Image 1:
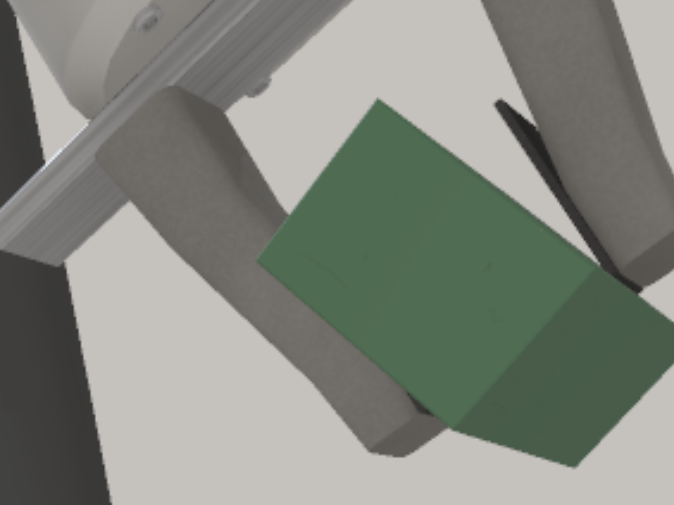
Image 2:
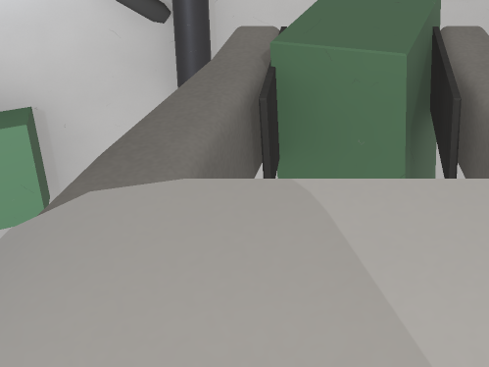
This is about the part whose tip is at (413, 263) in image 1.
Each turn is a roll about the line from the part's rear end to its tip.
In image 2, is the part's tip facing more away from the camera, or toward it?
away
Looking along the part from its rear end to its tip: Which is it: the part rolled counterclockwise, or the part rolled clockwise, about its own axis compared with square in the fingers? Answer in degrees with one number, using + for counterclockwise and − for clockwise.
-15.5
